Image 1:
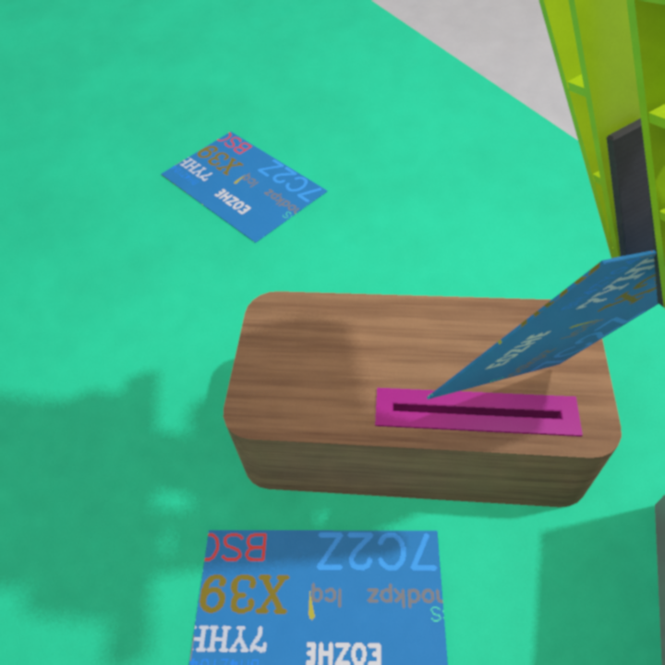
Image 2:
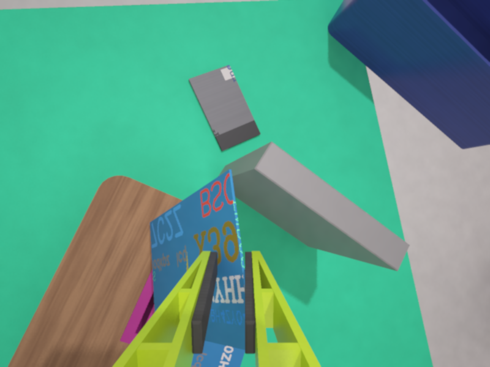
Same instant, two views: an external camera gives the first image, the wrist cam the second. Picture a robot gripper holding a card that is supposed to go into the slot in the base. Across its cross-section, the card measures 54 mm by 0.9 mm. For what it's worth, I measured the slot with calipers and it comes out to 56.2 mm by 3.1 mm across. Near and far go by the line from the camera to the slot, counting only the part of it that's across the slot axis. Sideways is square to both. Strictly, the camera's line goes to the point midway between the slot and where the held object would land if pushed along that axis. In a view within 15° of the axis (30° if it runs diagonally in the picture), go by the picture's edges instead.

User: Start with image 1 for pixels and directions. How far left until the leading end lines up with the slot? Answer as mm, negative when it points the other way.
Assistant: +3.7
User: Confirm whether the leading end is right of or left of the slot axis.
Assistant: right
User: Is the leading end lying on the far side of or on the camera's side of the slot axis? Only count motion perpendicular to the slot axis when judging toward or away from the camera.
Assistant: far side
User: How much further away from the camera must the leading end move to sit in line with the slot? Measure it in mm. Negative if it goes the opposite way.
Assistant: -8.0
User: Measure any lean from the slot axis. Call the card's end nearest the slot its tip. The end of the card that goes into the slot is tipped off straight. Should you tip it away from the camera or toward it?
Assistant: toward
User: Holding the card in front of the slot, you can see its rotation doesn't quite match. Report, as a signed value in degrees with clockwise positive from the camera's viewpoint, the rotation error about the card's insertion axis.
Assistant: -25 degrees
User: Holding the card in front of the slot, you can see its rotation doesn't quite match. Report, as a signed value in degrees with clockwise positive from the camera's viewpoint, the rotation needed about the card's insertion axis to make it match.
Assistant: +25 degrees
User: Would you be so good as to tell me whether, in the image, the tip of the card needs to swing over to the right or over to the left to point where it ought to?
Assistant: It needs to swing 22° over to the right.
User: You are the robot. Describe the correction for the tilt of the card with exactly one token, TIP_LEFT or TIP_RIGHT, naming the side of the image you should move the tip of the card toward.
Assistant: TIP_RIGHT
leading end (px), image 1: (496, 380)
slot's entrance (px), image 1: (476, 410)
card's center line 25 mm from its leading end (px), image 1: (537, 351)
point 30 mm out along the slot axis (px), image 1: (488, 361)
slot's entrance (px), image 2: (160, 283)
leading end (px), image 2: (153, 273)
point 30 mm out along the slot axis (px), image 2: (161, 300)
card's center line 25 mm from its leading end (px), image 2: (170, 269)
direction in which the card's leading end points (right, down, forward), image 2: [-0.55, 0.30, 0.78]
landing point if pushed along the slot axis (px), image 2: (153, 269)
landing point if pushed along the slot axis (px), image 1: (492, 394)
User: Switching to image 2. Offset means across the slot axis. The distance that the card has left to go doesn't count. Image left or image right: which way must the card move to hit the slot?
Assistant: Image right
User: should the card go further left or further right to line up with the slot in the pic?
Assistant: further right
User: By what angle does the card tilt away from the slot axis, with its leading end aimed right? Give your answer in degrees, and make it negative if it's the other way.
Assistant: -17
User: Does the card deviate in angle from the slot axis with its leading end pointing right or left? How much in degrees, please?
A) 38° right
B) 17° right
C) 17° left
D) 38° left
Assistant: C
